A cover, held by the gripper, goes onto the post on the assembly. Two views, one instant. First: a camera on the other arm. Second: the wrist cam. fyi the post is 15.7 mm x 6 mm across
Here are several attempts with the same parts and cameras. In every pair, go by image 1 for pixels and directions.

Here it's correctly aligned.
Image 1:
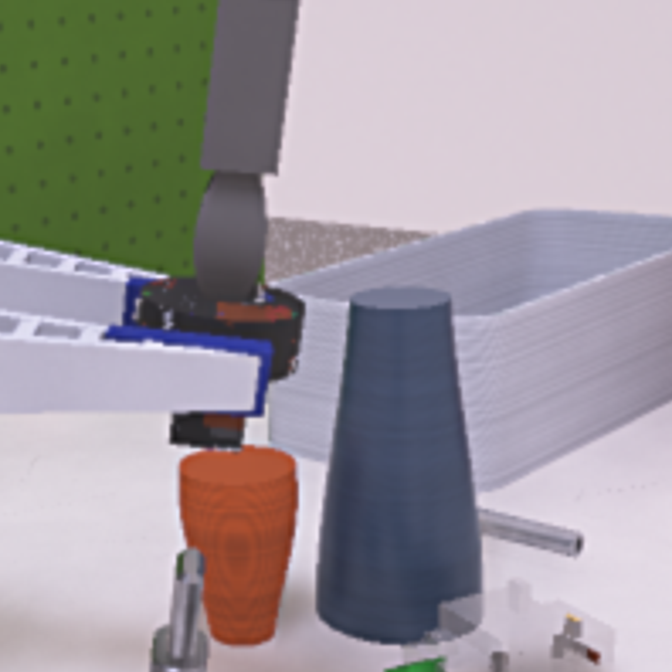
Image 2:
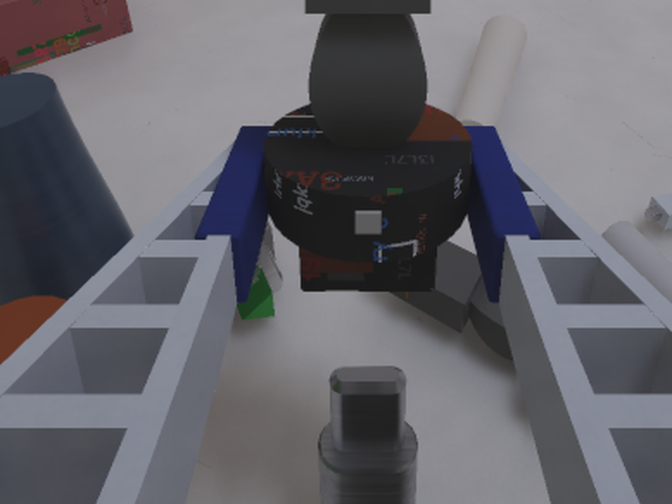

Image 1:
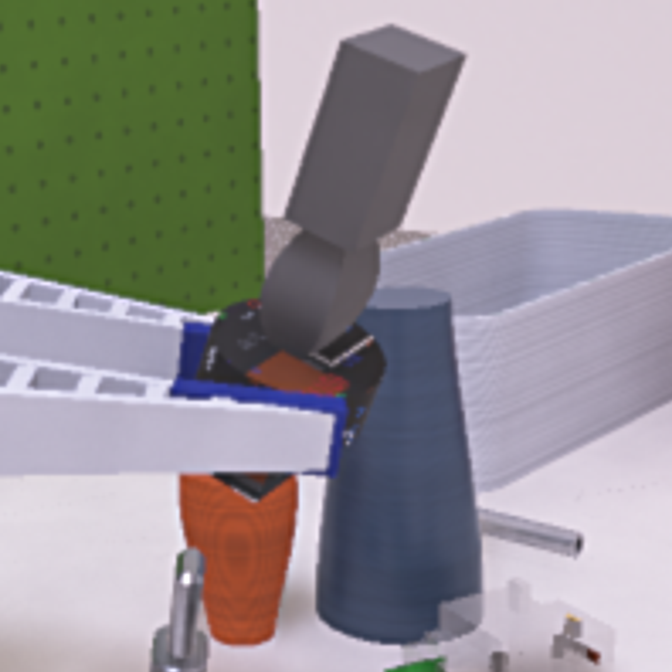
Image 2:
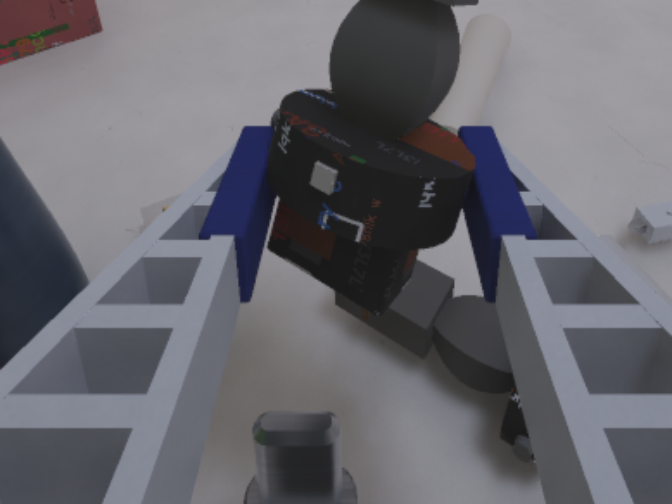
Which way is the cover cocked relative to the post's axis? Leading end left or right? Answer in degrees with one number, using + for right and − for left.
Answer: -9
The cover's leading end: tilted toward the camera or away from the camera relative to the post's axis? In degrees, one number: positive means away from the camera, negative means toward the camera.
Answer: 15
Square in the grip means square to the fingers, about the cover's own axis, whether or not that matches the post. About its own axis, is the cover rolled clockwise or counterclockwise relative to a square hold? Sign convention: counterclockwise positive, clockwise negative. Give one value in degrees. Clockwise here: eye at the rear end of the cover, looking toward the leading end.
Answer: -27
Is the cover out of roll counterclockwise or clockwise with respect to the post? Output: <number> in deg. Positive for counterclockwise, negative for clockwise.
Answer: -28
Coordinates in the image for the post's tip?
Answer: (190, 560)

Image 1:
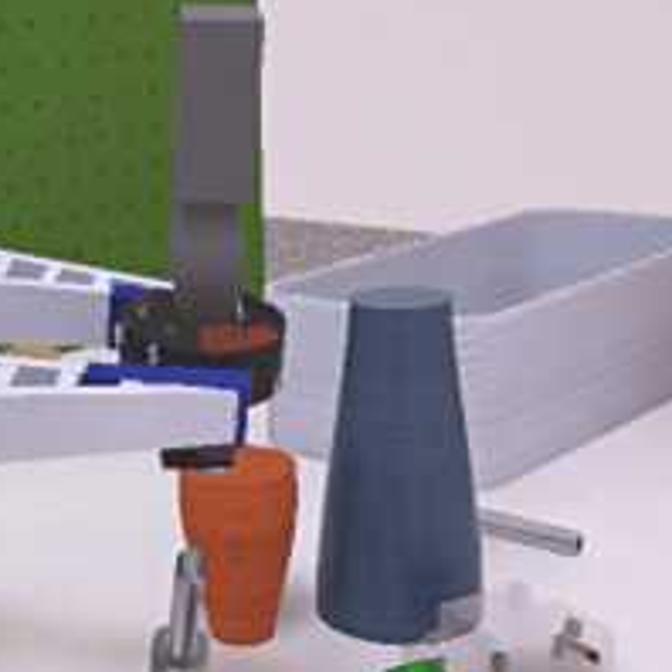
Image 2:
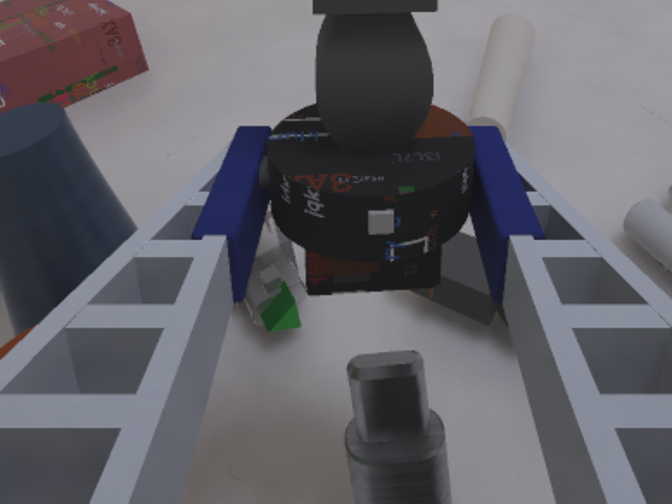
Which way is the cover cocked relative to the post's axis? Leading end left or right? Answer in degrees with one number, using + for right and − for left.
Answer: 3
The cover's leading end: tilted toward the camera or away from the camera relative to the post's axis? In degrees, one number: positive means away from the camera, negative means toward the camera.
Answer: 7
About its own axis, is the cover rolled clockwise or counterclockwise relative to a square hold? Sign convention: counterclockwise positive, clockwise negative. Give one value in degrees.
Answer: 5
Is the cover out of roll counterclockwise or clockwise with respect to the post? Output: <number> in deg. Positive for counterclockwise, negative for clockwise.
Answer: 5
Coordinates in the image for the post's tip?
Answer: (190, 560)

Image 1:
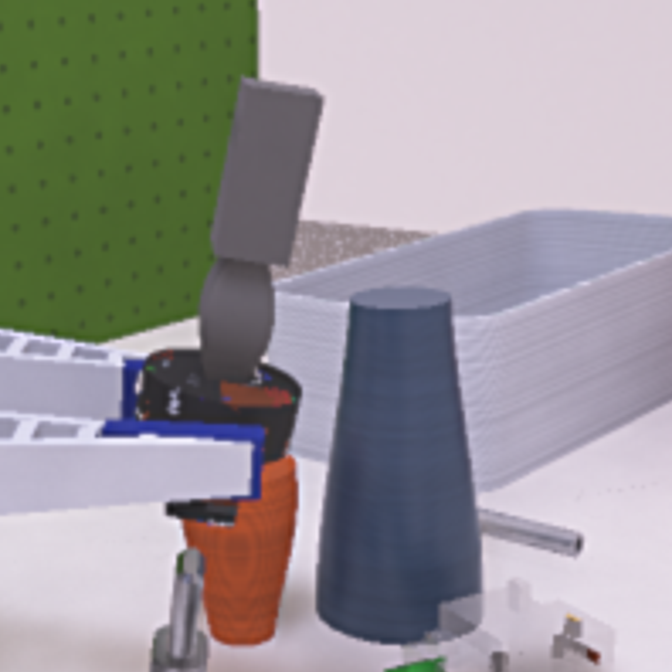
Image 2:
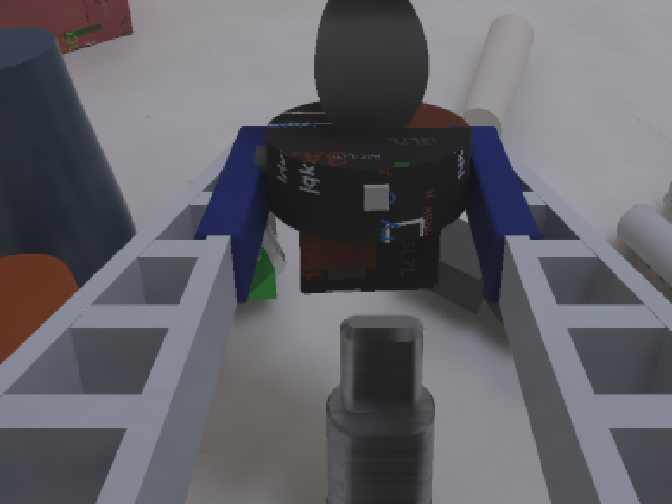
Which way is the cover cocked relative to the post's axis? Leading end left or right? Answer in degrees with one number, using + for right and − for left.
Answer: -4
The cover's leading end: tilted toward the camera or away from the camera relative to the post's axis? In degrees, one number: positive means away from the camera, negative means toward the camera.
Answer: 0
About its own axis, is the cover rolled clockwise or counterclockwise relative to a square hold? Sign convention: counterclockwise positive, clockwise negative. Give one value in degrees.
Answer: 4
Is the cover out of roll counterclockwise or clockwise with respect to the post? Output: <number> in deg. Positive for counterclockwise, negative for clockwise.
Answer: 4
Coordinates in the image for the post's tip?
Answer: (190, 560)
